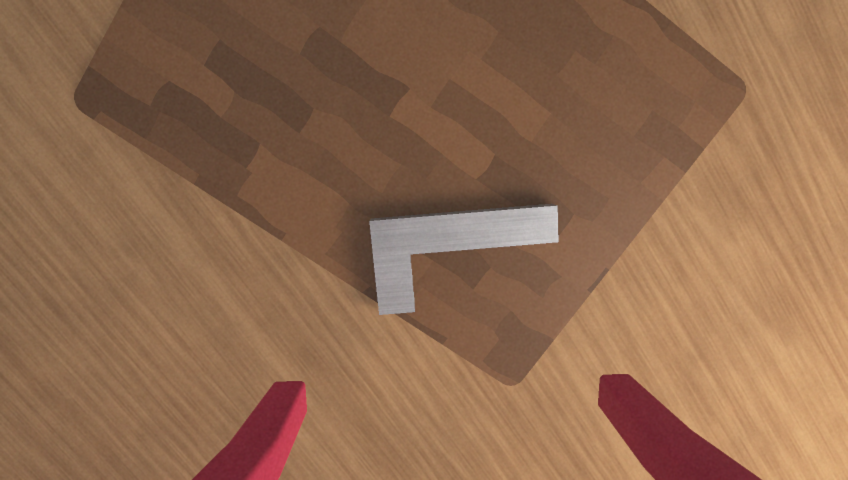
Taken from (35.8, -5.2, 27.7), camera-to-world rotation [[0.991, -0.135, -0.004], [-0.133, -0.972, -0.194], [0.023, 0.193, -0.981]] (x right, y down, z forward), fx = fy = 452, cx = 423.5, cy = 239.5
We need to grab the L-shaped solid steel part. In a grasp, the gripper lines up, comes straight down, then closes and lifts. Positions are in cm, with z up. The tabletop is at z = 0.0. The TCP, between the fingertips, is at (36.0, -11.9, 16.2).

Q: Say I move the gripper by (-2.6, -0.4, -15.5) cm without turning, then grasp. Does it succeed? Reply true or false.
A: true
